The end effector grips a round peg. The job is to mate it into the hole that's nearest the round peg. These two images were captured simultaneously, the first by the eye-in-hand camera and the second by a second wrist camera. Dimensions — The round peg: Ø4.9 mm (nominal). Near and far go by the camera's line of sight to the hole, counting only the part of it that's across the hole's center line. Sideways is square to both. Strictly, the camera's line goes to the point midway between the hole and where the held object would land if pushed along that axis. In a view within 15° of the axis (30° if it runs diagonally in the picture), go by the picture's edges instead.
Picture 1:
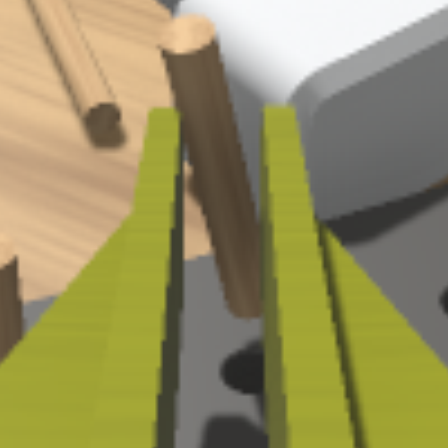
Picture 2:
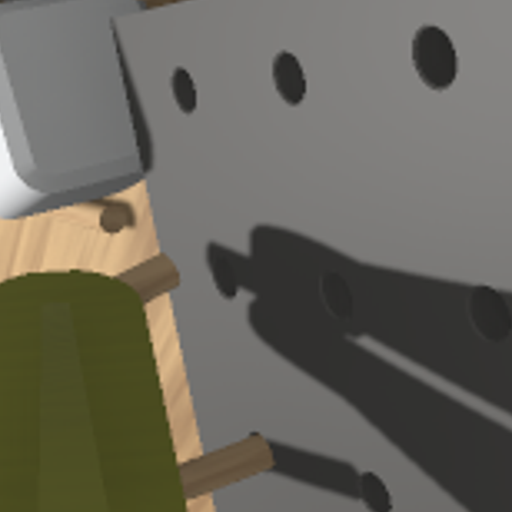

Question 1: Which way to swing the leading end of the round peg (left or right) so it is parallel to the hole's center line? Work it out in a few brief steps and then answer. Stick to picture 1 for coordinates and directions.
Leading end at [250, 300]
30 mm back along its center line: [197, 79]
If it were straight, that would be at [254, 60]
The difference has a component of 56.8 px left
At about 11.59 px/mm, that's 56.8 / 11.59 = 4.9 mm
Its tail end leans asin(4.9 / 30) = 9° that way, so its leading end points right
=> Left
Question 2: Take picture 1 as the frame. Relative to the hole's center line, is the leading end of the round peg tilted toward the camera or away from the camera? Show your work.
If it were straight, the round peg would be seen about 44° from end-on
It's seen about 41° from end-on
Its tail end leans 44 - 41 = 3° toward the camera, so its leading end points away from the camera
=> Away
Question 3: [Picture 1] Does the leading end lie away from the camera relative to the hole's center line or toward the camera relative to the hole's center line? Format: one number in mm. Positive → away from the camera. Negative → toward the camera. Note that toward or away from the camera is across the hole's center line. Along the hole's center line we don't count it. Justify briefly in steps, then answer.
Picture 1: leading end at [250, 300], hole at [250, 371]
Picture 2: leading end at [169, 269], hole at [224, 277]
Let g be the gap along the axis, d the offset away from picture 1's camera, and s the offset to the right in picture 1
s ≈ -0.1 mm
In picture 1 it looks 7.1 mm out along the axis: 0.66 g + 0.75 d = 7.1
In picture 2 it looks 6.0 mm out along the axis: 0.9 g + 0.35 d - 0.27 s = 6.0
Solving: g = 4.5 mm, d = 5.5 mm
=> 5.5
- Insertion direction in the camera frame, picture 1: [0.02, 0.87, 0.49]
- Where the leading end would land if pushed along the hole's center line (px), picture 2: [201, 259]
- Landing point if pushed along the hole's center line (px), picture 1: [250, 331]
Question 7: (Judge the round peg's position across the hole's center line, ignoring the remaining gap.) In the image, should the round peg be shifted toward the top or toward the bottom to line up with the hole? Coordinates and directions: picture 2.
Toward the bottom
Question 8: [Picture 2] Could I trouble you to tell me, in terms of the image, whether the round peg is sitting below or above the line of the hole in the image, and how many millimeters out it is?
Above, 3.1 mm
